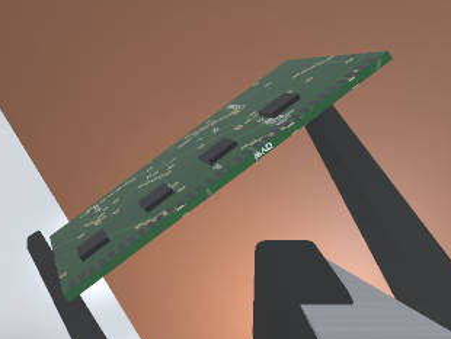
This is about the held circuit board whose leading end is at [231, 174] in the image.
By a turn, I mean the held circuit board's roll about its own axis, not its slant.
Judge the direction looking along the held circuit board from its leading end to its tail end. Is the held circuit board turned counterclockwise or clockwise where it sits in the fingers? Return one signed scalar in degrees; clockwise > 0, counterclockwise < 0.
-6
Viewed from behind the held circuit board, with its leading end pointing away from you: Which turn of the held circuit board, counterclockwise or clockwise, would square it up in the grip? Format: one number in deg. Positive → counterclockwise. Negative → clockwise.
6
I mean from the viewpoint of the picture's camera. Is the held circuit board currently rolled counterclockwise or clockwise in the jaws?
counterclockwise
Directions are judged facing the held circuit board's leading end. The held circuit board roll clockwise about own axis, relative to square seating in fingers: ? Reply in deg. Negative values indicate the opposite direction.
-6
